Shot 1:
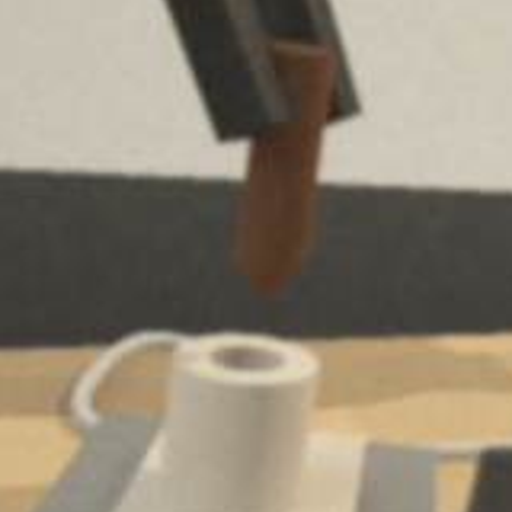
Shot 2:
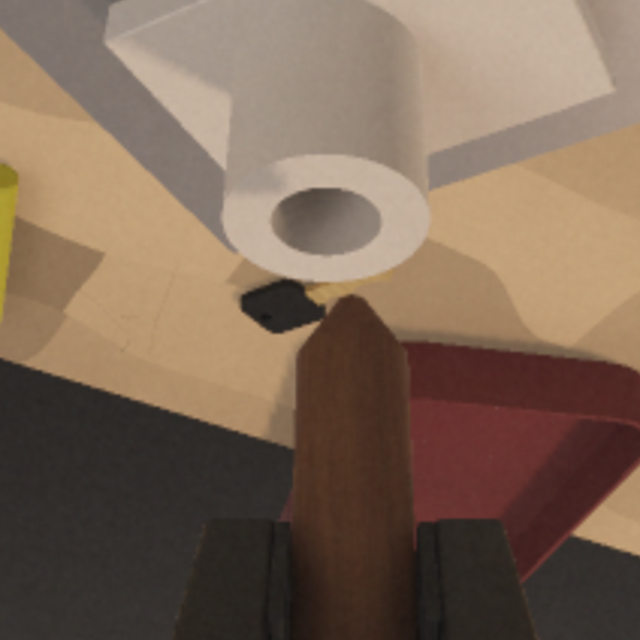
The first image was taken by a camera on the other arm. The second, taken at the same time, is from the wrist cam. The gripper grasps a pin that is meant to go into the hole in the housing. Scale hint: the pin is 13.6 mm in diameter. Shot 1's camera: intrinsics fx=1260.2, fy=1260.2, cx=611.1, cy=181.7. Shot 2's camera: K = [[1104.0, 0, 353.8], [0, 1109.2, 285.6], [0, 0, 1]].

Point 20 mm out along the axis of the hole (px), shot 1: (259, 260)
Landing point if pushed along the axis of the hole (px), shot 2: (351, 223)
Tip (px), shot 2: (351, 303)
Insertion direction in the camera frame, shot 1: [-0.17, 0.97, 0.17]
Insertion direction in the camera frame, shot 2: [0.00, -0.83, 0.56]
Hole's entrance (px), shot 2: (326, 222)
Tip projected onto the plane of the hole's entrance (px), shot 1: (258, 354)
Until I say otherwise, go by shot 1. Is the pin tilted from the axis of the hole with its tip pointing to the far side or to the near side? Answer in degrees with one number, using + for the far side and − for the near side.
0
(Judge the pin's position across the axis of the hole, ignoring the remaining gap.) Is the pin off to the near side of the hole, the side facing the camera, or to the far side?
far
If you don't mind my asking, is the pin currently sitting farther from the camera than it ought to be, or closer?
farther
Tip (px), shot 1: (266, 294)
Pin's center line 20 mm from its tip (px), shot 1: (279, 195)
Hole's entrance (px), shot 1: (247, 358)
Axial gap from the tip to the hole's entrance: 0.0126 m
